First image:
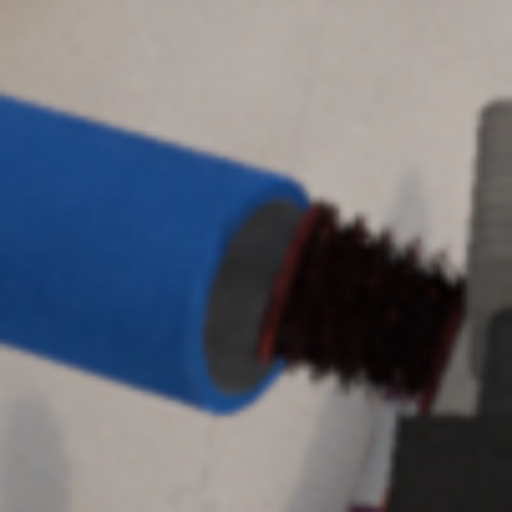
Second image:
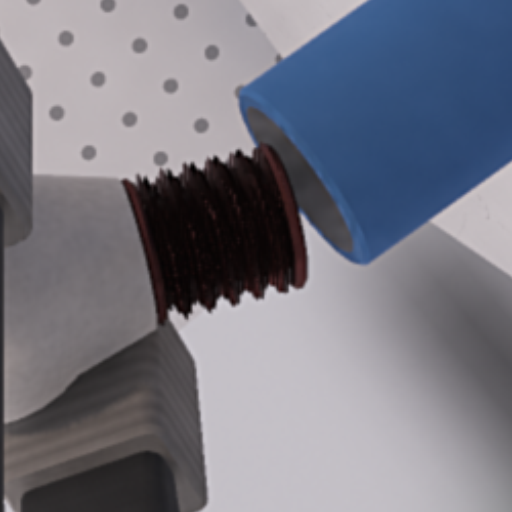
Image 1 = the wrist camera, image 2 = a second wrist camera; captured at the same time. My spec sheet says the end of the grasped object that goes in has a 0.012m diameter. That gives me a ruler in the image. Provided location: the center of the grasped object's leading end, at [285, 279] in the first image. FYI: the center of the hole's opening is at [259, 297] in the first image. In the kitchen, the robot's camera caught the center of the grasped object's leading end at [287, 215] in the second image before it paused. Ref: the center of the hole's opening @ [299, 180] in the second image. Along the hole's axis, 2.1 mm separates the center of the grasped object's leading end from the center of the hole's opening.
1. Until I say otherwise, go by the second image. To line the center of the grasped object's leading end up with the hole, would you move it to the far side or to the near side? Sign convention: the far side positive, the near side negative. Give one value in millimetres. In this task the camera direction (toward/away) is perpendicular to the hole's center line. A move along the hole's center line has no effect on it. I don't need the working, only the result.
-1.4
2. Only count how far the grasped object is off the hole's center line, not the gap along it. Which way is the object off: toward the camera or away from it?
Away from the camera, 1.4 mm.
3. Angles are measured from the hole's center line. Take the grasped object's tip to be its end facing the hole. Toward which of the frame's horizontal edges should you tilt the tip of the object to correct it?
Toward the top edge
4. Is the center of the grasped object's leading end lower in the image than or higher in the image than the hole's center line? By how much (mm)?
1.6 mm lower
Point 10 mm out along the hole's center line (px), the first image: [393, 339]
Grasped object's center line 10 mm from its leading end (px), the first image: [429, 334]
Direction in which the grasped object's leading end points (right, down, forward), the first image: [-0.93, -0.35, -0.07]
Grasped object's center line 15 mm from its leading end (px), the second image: [98, 262]
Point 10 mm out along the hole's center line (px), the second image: [192, 255]
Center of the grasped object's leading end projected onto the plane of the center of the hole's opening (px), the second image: [309, 199]
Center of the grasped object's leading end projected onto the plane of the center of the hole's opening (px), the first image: [257, 271]
